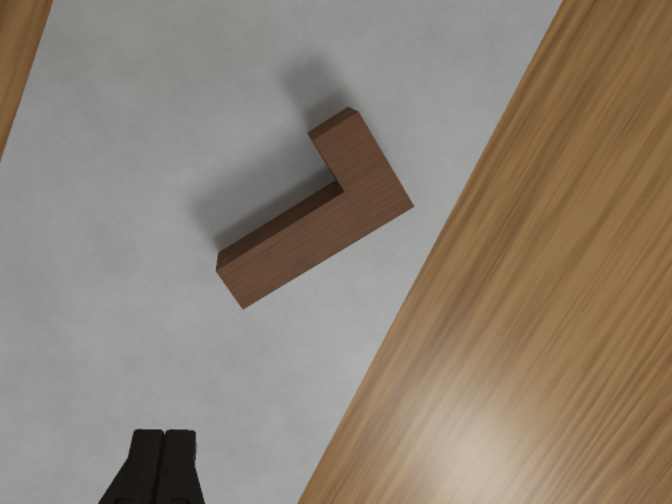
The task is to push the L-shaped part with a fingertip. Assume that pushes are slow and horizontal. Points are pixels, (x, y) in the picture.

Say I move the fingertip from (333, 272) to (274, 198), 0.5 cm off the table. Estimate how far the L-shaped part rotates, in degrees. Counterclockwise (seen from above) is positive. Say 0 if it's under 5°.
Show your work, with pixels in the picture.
In the picture, it goes mostly up.
The center of mass is at (318, 212). Projected to the push's height, it's at (316, 207).
The push's line passes left of the center of mass.
Pushing up, left of the center of mass, turns it clockwise.
Answer: -40
